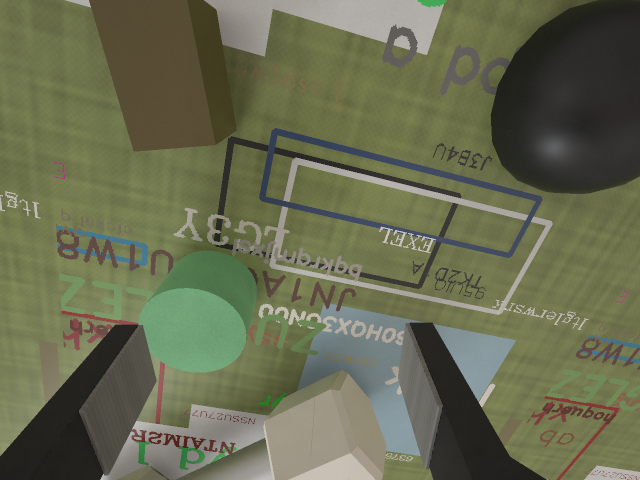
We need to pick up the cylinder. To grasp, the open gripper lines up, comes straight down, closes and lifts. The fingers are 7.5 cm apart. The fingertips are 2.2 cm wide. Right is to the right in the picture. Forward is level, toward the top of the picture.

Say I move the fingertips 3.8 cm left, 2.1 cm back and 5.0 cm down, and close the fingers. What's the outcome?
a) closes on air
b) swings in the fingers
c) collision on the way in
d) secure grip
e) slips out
d
